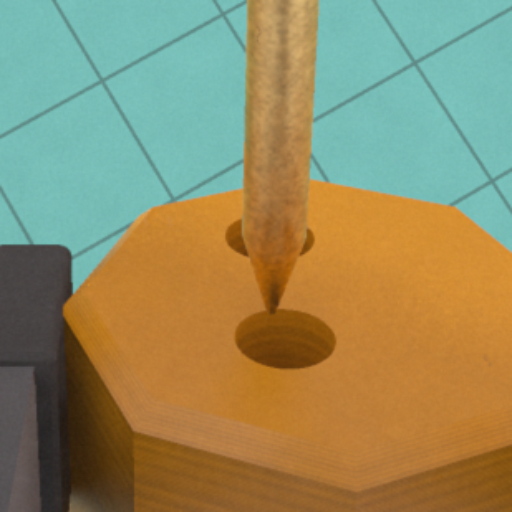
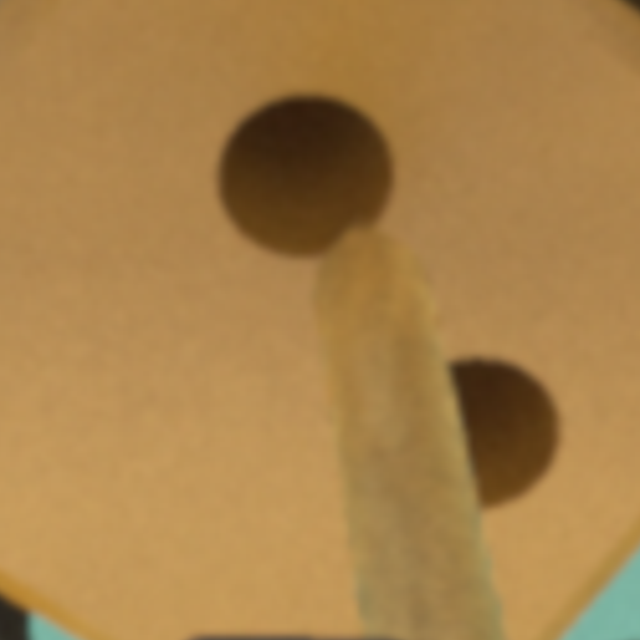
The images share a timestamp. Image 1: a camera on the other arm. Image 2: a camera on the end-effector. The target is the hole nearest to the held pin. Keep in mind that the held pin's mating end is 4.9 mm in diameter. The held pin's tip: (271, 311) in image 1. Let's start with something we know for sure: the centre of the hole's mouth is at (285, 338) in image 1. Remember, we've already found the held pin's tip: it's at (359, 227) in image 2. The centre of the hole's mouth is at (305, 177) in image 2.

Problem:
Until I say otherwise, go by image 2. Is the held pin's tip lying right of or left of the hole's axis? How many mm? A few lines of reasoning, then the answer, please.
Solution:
Tip at (359, 227), hole at (305, 177)
Gap along the axis ≈ 0.2 mm
Pushed straight in, it lands at (359, 226)
Its miss has a component of 46.0 px right
Scale that way ≈ 22.82 px/mm
Offset = 46.0 / 22.82 = 2.0 mm
Final answer: Right, 2.0 mm
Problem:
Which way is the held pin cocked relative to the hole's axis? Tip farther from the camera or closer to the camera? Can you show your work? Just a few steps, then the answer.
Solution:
Tip at (359, 227)
30 mm back along its center line: (411, 512)
If it were straight, that would be at (410, 534)
The difference has a component of 21.5 px closer to the camera
At about 23.87 px/mm, that's 21.5 / 23.87 = 0.9 mm
Its tail end leans asin(0.9 / 30) = 2° that way, so its tip points farther from the camera
Final answer: Farther
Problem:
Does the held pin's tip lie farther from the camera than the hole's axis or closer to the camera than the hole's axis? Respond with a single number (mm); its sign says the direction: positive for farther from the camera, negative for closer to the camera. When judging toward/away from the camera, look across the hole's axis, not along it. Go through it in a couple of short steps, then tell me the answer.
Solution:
Image 2: tip at (359, 227), hole at (305, 177)
Image 1: tip at (271, 311), hole at (285, 338)
Let g be the gap along the axis, d the offset away from image 2's camera, and s the offset to the right in image 2
s ≈ 2.0 mm
In image 2 it looks 2.5 mm out along the axis: 0.37 g + 0.93 d - 0.01 s = 2.5
In image 1 it looks 2.0 mm out along the axis: 0.81 g + 0.57 d + 0.16 s = 2.0
Solving: g = 0.2 mm, d = 2.6 mm
Final answer: 2.6
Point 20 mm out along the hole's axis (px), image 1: (299, 104)
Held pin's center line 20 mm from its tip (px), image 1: (279, 85)
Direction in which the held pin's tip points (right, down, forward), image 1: [0.02, 0.86, 0.51]
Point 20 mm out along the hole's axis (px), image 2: (331, 364)
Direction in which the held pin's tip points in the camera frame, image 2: [-0.01, -0.41, 0.91]
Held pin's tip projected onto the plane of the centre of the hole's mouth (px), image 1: (271, 313)
